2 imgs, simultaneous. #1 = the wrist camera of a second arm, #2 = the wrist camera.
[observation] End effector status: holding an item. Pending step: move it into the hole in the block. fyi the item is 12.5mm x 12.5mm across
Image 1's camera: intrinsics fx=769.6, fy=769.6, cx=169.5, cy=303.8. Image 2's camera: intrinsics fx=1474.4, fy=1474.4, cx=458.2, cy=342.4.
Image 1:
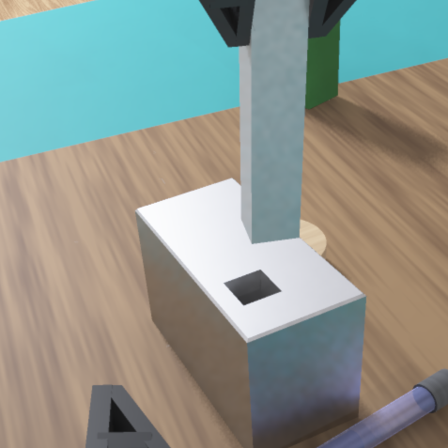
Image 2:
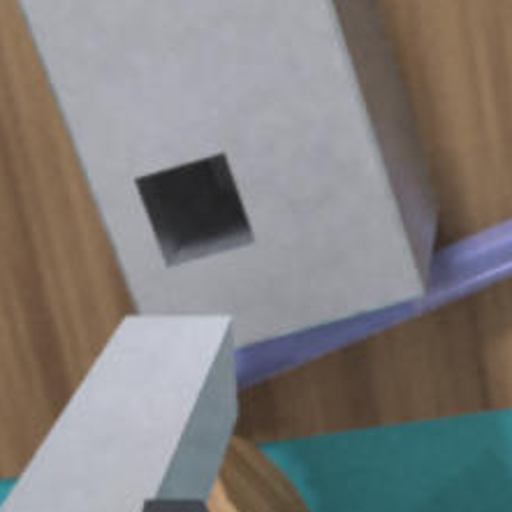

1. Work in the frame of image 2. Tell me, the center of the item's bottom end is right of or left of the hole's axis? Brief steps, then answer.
Tip at (182, 366), hole at (195, 210)
Gap along the axis ≈ 27.6 mm
Pushed straight in, it lands at (222, 295)
Its miss has a component of 22.5 px right
Scale that way ≈ 7.39 px/mm
Offset = 22.5 / 7.39 = 3.0 mm
So: Right

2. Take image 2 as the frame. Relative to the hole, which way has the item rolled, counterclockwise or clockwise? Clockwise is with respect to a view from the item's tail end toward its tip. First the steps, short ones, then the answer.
Across its tip, its midline runs from (129, 367) to (234, 365)
Matched to the hole, that would run from (132, 380) to (232, 352)
So it's rolled about 16° clockwise
So: Clockwise

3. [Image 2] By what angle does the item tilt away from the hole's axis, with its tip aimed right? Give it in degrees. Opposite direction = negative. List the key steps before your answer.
Tip at (182, 366)
30 mm back along its center line: (133, 467)
If it were straight, that would be at (121, 472)
The difference has a component of 12.4 px right
At about 10.03 px/mm, that's 12.4 / 10.03 = 1.2 mm
Its tail end leans asin(1.2 / 30) = 2° that way, so its tip points left
So: -2

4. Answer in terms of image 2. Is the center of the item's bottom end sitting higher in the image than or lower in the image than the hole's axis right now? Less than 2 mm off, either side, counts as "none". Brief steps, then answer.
Tip at (182, 366), hole at (195, 210)
Gap along the axis ≈ 27.6 mm
Pushed straight in, it lands at (222, 295)
Its miss has a component of 84.7 px down in the image
Scale that way ≈ 7.16 px/mm
Offset = 84.7 / 7.16 = 11.8 mm
So: Lower
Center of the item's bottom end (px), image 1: (269, 228)
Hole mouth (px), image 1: (252, 287)
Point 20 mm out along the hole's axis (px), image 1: (249, 230)
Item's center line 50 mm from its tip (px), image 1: (272, 36)
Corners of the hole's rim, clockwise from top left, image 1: (223, 282), (260, 269), (282, 291), (243, 305)
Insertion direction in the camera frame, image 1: [0.10, 0.78, 0.62]
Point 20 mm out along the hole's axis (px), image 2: (163, 252)
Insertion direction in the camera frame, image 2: [0.02, -0.33, 0.94]
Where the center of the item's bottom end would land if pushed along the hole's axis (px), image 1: (272, 309)
